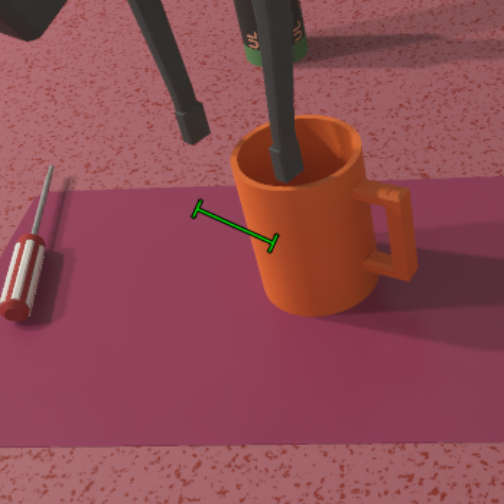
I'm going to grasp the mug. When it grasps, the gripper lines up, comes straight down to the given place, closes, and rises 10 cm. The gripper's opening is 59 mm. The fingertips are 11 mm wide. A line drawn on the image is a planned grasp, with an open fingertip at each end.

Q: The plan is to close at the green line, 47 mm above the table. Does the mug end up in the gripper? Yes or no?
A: No
